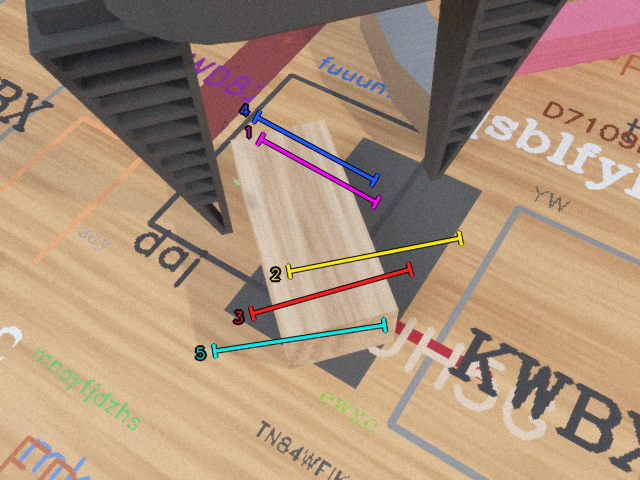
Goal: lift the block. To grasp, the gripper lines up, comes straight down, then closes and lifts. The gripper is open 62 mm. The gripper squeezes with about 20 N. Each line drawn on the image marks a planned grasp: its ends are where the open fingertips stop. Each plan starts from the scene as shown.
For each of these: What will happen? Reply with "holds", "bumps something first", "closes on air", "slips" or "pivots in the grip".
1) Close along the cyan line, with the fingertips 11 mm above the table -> bumps something first
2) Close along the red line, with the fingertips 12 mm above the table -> holds
